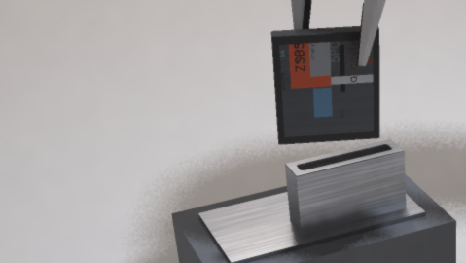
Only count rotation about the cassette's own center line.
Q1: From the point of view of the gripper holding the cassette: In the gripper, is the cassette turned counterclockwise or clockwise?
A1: Counterclockwise
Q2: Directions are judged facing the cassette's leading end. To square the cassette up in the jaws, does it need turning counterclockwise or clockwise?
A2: Counterclockwise
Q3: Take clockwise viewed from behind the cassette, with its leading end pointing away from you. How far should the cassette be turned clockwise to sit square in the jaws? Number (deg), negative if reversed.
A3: 29.1
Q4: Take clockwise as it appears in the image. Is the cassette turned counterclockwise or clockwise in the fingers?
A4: Counterclockwise
